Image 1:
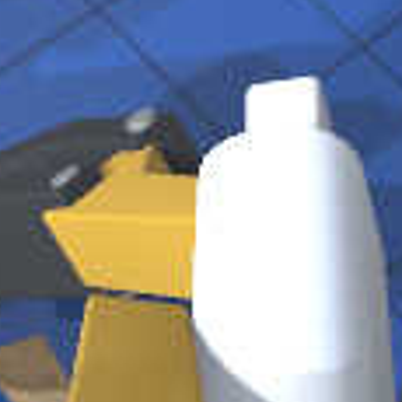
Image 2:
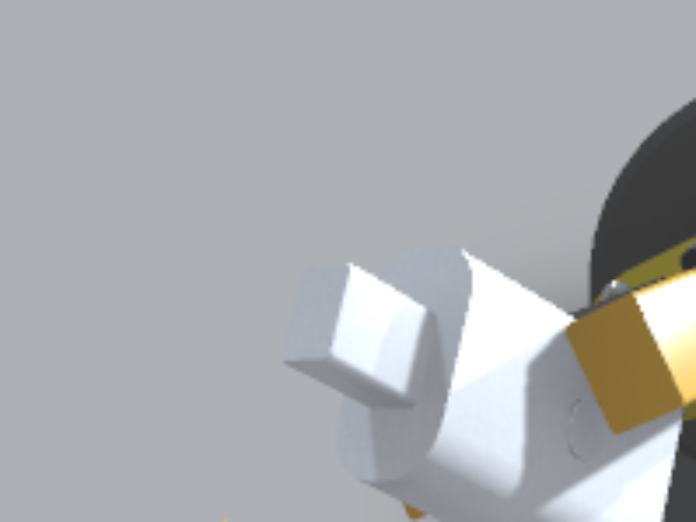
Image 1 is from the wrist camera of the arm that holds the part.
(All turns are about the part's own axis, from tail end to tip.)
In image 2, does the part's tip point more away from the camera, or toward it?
toward

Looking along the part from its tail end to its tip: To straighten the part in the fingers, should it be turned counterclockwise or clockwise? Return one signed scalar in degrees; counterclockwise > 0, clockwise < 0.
-23.0
